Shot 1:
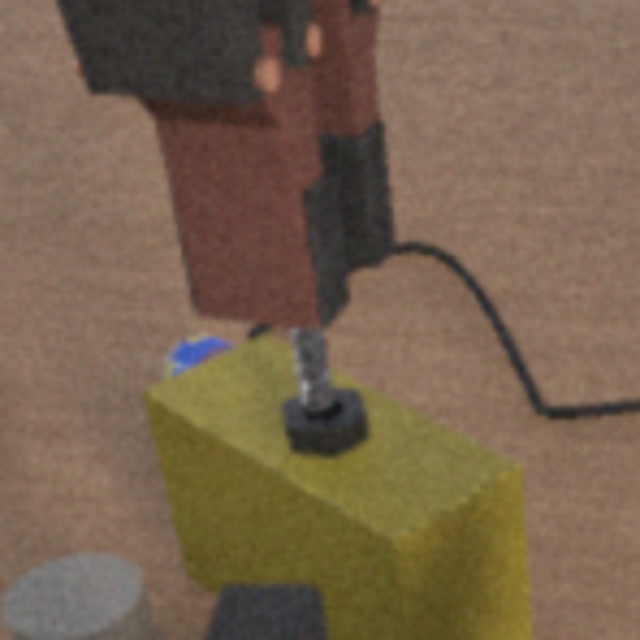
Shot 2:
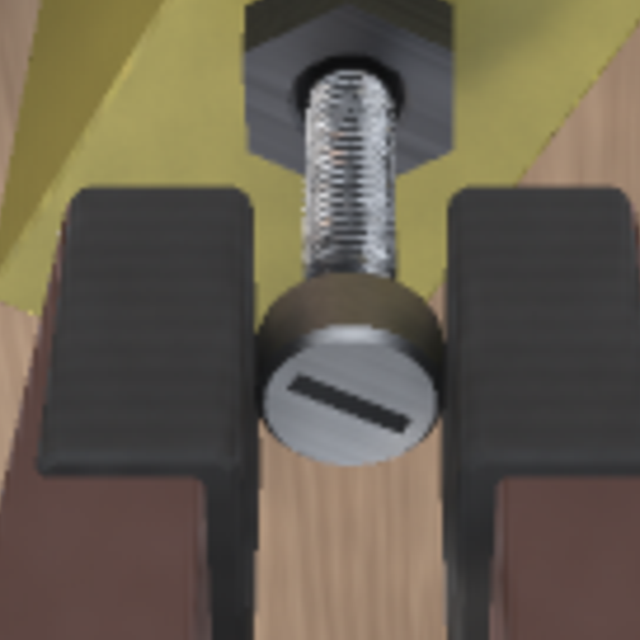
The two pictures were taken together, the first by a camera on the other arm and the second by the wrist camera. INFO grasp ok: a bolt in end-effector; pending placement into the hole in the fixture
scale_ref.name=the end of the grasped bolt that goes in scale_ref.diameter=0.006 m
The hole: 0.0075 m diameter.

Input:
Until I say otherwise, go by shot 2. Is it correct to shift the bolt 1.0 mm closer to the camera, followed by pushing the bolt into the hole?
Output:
Not yet. That move goes the wrong way. Shift the bolt 1.0 mm farther from the camera. Then guide it straight in.
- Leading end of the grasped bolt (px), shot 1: (317, 400)
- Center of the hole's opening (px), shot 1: (323, 407)
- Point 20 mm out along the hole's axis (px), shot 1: (308, 308)
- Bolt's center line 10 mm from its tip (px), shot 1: (310, 351)
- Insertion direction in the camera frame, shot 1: [0.02, 0.78, 0.63]
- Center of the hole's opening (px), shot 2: (349, 103)
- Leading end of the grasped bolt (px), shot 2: (350, 103)
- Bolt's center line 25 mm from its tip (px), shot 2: (350, 349)
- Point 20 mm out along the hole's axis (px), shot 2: (344, 293)
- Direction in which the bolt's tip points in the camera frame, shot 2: [0.00, -0.63, 0.78]
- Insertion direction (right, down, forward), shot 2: [0.02, -0.63, 0.78]
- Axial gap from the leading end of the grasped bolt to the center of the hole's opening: 1.3 mm
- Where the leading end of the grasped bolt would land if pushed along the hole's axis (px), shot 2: (350, 92)
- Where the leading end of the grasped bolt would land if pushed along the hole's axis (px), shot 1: (318, 407)
